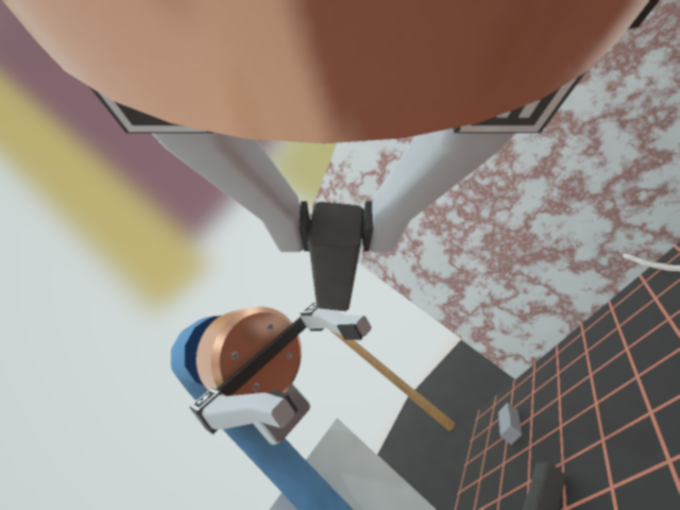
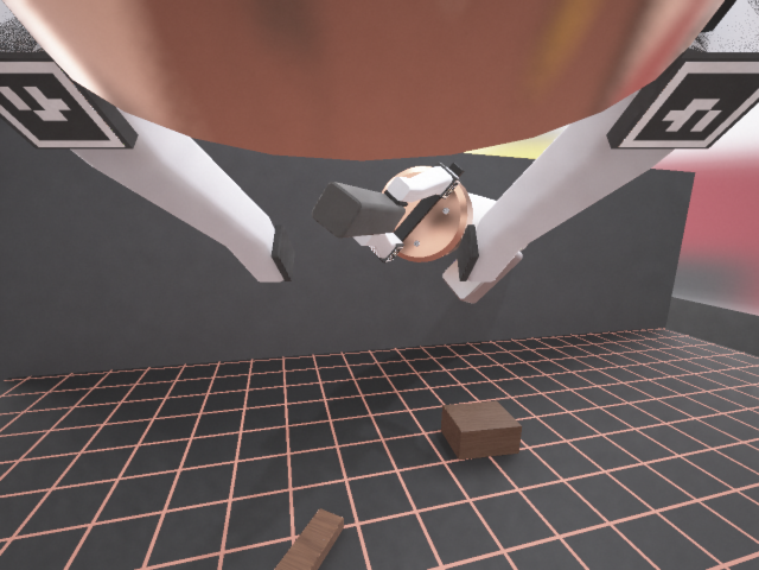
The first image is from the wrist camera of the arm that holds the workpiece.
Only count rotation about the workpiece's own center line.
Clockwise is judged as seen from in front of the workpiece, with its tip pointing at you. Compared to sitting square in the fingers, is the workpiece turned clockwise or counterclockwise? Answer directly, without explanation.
counterclockwise

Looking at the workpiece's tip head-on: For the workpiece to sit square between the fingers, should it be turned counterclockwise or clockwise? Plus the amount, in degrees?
clockwise, 6 degrees

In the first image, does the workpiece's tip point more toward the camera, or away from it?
away

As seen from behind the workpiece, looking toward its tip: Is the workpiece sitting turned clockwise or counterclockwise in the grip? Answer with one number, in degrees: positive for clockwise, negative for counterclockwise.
6

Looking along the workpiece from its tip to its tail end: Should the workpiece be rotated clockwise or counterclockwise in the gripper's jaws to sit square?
clockwise
